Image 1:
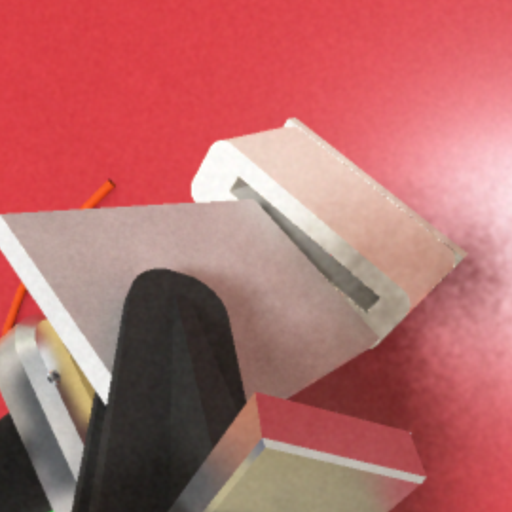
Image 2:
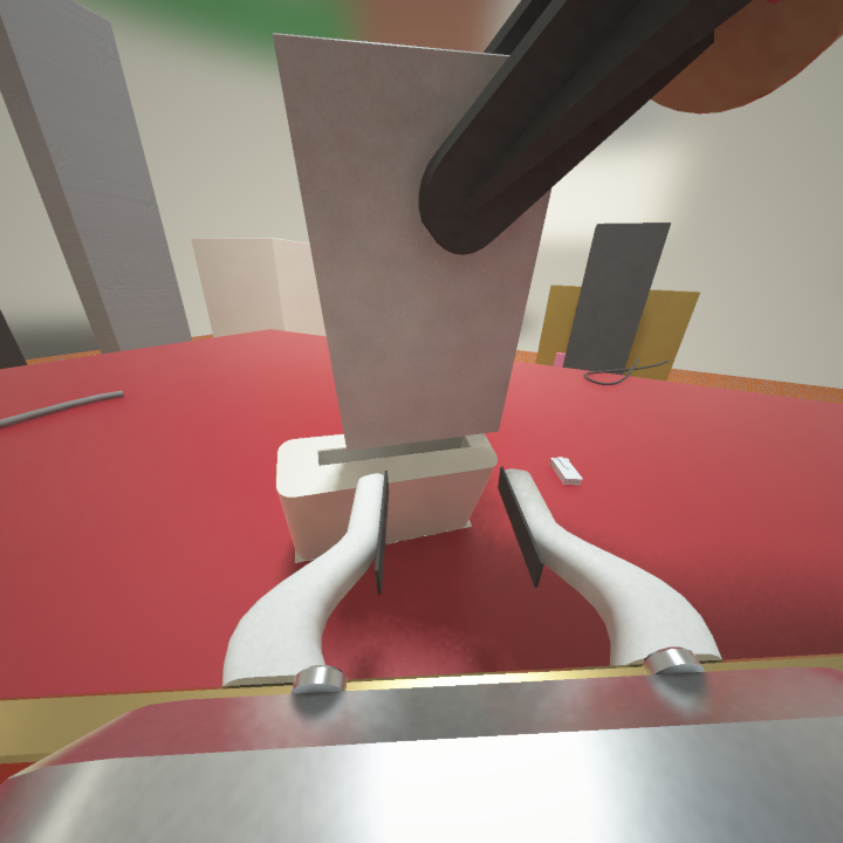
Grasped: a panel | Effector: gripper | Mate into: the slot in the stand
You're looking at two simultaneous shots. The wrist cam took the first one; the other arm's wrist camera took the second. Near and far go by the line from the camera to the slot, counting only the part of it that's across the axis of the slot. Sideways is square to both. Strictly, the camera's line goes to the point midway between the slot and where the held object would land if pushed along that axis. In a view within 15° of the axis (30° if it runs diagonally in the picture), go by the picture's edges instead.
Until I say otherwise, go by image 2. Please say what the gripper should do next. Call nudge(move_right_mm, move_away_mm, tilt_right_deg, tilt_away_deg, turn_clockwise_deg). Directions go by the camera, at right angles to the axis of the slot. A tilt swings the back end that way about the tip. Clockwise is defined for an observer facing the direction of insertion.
nudge(-9.2, -2.0, 8, -5, -4)
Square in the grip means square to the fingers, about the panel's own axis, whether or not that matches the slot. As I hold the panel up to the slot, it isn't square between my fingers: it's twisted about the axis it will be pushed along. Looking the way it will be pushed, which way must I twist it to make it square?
Counterclockwise
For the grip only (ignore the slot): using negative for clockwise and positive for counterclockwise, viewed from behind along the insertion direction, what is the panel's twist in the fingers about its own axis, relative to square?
-7.3°
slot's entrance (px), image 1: [299, 241]
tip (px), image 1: [308, 270]
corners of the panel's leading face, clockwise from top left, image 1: [254, 198], [380, 338], [367, 349], [244, 210]
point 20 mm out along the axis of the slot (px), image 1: [268, 258]
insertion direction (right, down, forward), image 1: [0.62, -0.30, 0.73]
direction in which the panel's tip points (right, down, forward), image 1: [0.62, -0.14, 0.77]
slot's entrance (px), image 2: [398, 448]
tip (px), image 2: [424, 436]
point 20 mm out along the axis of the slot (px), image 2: [403, 410]
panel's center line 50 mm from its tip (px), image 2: [428, 303]
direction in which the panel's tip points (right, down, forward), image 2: [-0.02, 0.79, 0.62]
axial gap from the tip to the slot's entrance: 7 mm
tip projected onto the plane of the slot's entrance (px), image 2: [421, 448]
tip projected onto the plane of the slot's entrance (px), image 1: [318, 264]
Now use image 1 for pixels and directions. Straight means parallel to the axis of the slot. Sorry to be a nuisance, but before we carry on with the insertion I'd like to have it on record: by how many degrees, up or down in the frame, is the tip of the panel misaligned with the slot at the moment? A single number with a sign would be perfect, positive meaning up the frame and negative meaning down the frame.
-7.7°
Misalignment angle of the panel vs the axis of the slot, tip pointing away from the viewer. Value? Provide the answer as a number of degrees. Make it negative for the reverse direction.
5.1
